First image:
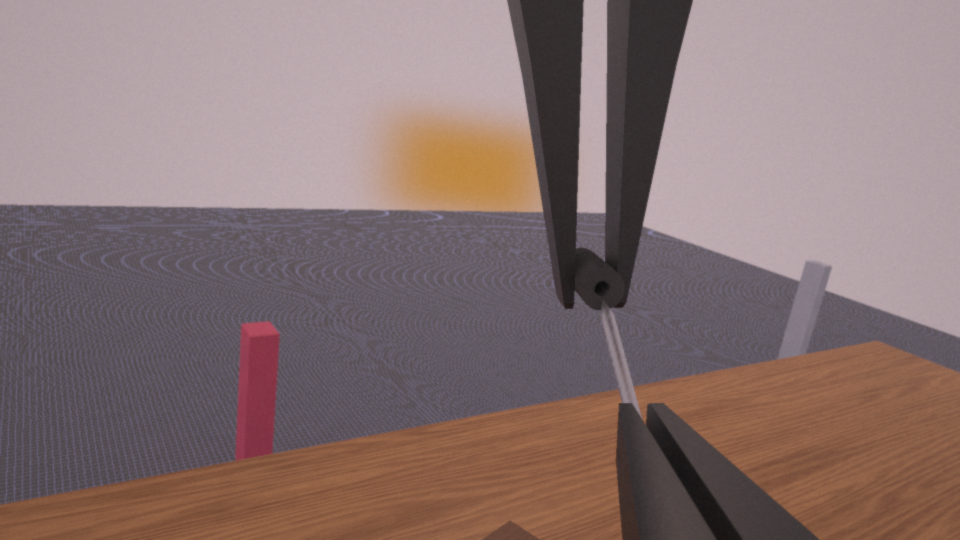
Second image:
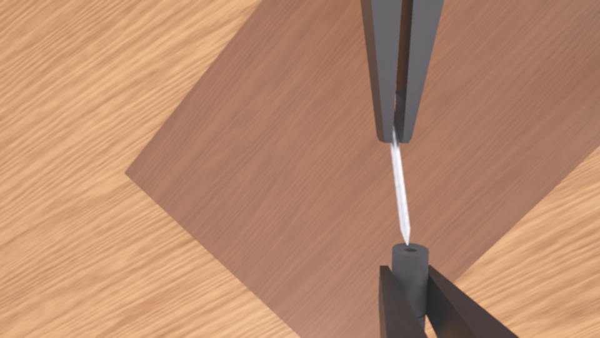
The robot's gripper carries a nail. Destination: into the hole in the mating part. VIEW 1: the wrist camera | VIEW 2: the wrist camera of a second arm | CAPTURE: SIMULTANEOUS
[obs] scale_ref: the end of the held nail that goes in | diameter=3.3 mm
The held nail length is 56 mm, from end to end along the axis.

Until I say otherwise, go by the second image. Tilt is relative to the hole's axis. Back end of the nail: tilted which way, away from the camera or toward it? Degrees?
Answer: Away from the camera, 31°

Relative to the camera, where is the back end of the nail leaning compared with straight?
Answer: Away from the camera

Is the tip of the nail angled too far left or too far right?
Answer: Too far right

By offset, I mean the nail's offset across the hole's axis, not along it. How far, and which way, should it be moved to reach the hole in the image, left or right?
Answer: 1 mm right

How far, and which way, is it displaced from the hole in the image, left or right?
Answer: 1 mm left

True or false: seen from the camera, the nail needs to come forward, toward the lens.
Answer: True

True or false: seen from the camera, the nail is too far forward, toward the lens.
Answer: False
